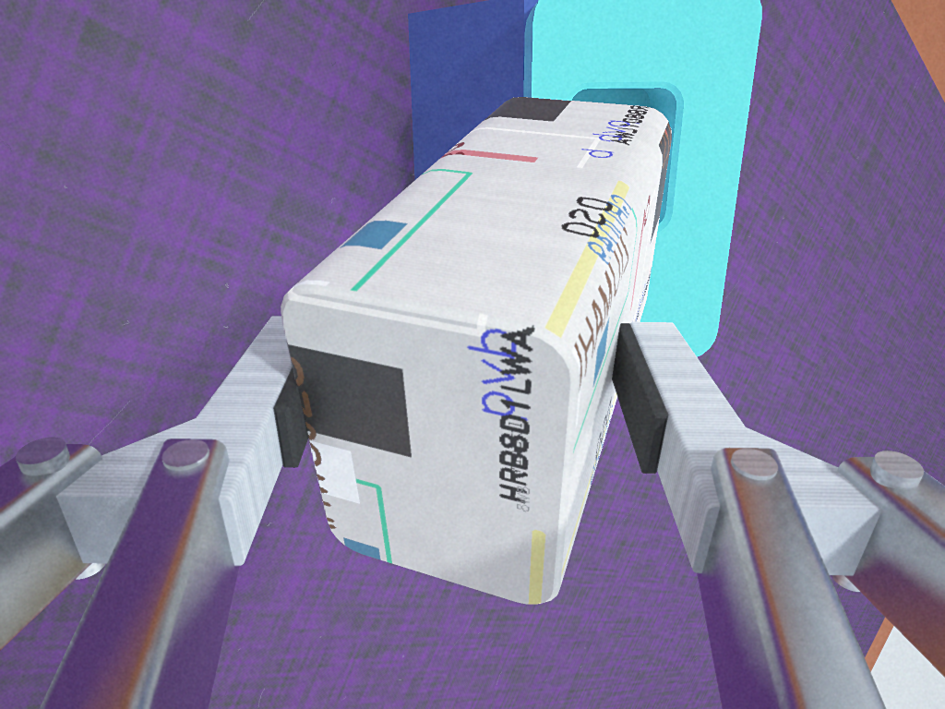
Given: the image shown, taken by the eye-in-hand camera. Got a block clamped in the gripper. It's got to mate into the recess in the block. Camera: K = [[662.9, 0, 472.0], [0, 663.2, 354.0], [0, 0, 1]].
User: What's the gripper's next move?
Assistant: Tilt the block's rear end 20 degrees right and 13 degrees up in the image, pivoting on its tip. Shift the block 30 mm right. Then slide it straight in.
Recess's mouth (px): (620, 161)
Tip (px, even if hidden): (574, 212)
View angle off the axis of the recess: 13 degrees
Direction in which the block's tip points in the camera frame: [0.35, -0.56, 0.75]

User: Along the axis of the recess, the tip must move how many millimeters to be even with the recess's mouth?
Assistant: Can't tell exactly from nearly end-on: roughly 77 to 104 mm. A side view would help.
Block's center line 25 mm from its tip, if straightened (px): (591, 237)
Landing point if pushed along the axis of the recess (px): (538, 162)
